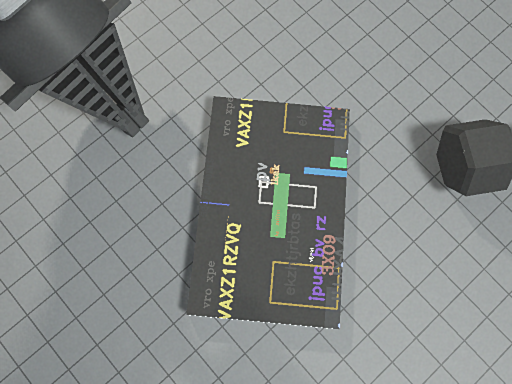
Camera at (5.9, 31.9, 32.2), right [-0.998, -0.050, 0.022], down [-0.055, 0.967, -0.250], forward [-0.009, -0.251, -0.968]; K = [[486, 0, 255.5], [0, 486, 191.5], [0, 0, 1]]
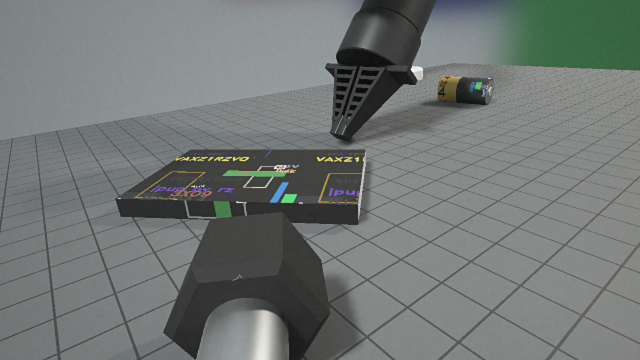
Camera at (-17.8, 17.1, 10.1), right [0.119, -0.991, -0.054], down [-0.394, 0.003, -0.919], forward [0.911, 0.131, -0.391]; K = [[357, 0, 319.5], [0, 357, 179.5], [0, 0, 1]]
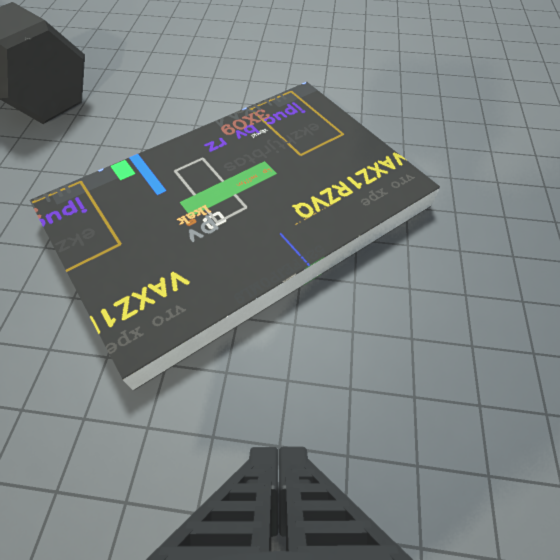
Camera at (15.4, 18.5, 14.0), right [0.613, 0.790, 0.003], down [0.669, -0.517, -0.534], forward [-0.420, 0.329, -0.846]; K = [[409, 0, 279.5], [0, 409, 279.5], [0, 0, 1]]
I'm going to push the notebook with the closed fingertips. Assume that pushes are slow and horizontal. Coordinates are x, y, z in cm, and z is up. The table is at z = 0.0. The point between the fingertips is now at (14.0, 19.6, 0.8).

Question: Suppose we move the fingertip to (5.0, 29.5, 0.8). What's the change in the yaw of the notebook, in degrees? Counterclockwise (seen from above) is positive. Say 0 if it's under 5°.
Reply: 29
